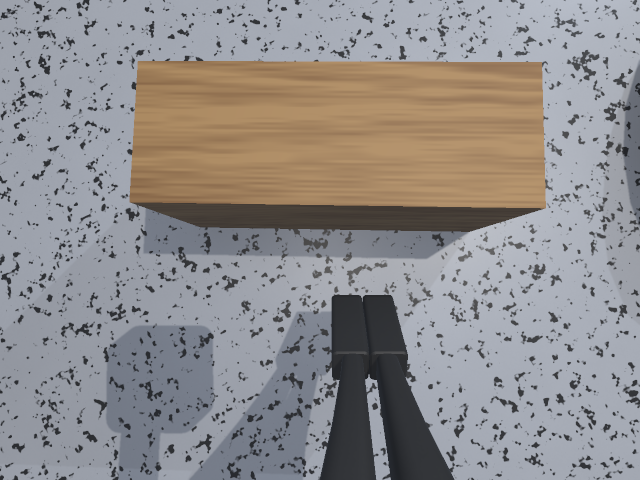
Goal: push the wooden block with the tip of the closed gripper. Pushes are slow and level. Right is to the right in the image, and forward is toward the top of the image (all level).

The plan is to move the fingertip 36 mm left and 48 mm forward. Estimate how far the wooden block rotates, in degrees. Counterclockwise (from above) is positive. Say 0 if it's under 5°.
-18
